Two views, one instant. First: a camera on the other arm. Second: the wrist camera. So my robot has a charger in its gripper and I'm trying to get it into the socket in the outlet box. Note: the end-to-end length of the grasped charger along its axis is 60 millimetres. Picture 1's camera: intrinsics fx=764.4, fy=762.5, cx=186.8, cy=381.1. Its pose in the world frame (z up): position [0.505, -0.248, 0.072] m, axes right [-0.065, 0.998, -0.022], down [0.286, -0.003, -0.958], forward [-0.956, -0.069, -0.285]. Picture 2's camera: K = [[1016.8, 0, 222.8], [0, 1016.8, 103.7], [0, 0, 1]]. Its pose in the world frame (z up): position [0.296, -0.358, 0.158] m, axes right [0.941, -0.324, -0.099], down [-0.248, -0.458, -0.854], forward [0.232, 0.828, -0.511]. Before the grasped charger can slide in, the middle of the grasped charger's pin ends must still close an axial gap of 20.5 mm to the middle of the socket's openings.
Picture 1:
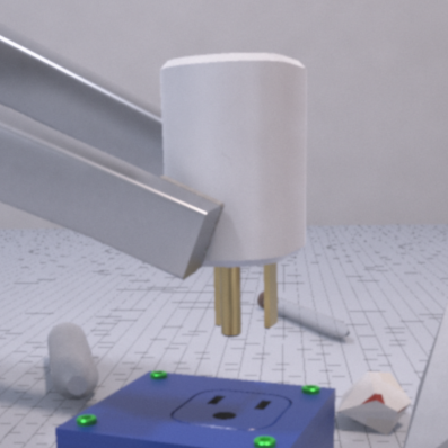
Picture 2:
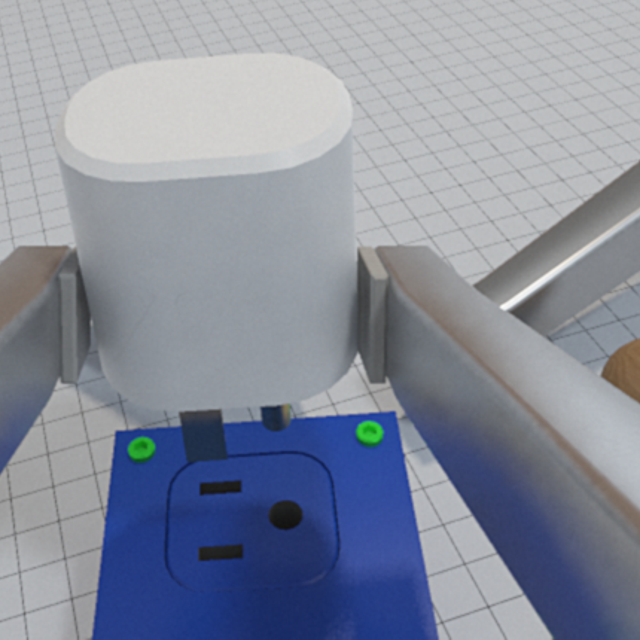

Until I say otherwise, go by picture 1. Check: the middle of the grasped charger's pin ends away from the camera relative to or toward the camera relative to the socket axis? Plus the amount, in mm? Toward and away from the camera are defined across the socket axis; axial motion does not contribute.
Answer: 0.6 mm toward

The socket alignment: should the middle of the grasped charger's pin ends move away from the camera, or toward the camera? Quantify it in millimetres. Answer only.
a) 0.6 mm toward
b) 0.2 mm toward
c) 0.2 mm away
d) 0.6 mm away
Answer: d

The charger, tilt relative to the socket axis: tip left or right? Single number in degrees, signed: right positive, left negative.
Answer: +0.7

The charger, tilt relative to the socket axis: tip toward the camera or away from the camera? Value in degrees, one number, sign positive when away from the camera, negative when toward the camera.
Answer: +0.3

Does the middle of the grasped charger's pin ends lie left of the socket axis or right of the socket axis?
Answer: Right

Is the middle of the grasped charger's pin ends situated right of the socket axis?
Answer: Yes

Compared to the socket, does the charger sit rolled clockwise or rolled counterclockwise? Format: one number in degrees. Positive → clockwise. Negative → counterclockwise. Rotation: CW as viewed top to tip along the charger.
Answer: 0.0

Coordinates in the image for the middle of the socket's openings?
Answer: (232, 408)

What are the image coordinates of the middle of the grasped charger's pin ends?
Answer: (239, 329)

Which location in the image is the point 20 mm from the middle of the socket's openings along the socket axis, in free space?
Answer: (232, 330)

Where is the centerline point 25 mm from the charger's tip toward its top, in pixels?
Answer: (237, 225)

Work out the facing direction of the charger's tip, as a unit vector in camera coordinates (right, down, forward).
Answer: [0.04, 0.96, 0.29]

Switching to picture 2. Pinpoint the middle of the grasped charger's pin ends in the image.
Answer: (239, 424)

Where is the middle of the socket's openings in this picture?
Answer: (250, 517)

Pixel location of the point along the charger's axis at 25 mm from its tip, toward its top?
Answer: (225, 307)

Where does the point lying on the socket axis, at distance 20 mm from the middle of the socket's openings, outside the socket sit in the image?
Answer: (240, 435)

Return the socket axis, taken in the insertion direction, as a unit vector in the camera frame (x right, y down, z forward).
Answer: [0.10, 0.85, 0.51]

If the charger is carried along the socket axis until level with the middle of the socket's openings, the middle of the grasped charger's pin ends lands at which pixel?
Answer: (250, 507)

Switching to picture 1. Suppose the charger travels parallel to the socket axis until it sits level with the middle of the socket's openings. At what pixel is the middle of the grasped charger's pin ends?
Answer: (239, 409)
